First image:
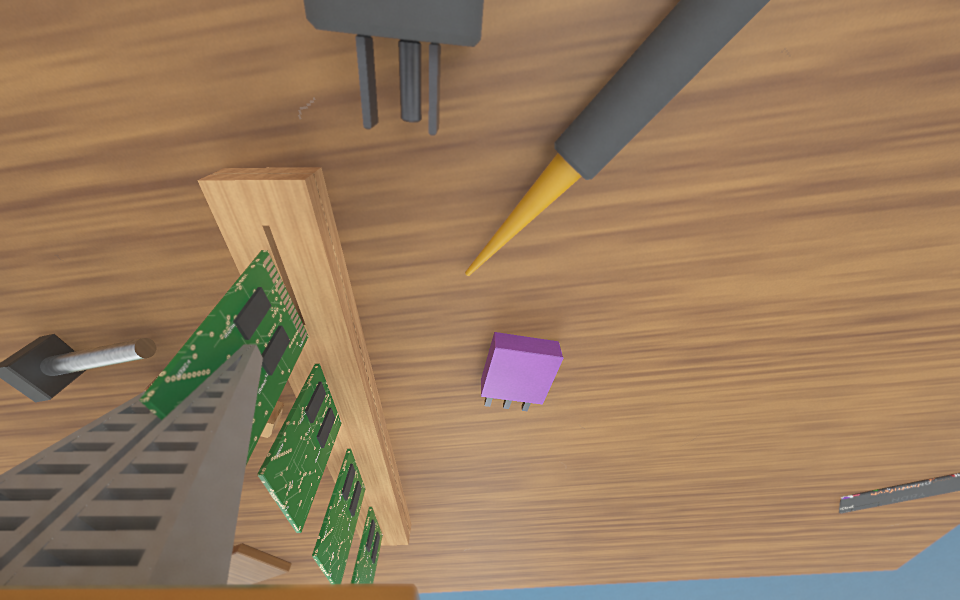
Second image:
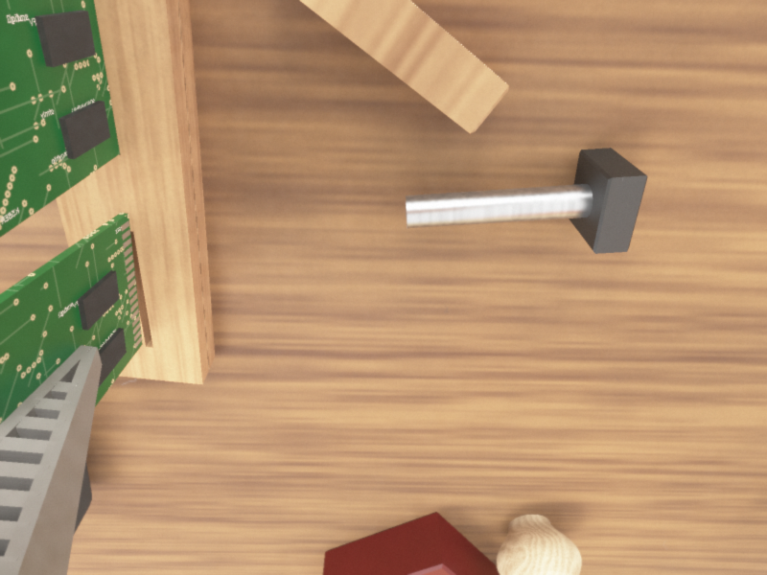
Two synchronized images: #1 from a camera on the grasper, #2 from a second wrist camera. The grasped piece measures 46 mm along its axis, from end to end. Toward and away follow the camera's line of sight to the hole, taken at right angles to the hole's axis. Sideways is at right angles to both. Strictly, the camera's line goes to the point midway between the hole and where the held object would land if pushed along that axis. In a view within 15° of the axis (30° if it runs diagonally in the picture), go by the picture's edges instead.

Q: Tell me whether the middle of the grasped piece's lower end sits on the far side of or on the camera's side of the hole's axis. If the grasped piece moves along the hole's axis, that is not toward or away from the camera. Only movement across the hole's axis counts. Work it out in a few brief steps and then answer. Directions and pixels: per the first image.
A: The first image: leading end at (288, 297), hole at (285, 279)
The second image: leading end at (132, 282), hole at (140, 294)
Let g be the gap along the axis, d the offset away from the first image's camera, and s the offset to the right in the first image
s ≈ 3.4 mm
In the first image it looks 3.9 mm out along the axis: 0.66 g + 0.75 d - 0.02 s = 3.9
In the second image it looks -1.4 mm out along the axis: 0.69 g - 0.71 d - 0.14 s = -1.4
Solving: g = 2.2 mm, d = 3.4 mm
Answer: far side

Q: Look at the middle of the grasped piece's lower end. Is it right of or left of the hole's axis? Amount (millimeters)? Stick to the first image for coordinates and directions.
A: right, 3.4 mm

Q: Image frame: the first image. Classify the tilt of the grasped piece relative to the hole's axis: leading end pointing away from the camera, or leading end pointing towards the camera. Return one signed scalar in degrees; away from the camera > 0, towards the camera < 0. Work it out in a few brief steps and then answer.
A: If it were straight, the grasped piece would be seen about 43° from end-on
It's seen about 49° from end-on
Its back end leans 49 - 43 = 6° away from the camera, so its leading end points towards the camera
Answer: -6

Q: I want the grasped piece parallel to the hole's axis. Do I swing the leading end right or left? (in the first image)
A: right
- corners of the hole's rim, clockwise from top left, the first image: (262, 225), (269, 225), (305, 325), (299, 325)
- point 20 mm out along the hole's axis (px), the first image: (250, 322)
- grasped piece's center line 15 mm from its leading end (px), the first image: (265, 334)
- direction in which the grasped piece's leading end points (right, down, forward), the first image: [0.01, -0.67, 0.75]
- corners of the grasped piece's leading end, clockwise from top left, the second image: (121, 212), (128, 213), (143, 343), (136, 343)
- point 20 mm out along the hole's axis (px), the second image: (98, 350)
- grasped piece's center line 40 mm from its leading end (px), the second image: (16, 400)
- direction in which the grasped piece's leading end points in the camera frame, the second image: [-0.03, -0.47, 0.88]
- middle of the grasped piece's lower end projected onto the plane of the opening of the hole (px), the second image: (136, 277)
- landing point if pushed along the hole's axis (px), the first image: (291, 293)

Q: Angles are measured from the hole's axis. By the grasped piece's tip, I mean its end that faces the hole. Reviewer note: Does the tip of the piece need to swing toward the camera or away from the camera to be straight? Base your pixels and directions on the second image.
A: The tip needs to swing 6° toward the camera.
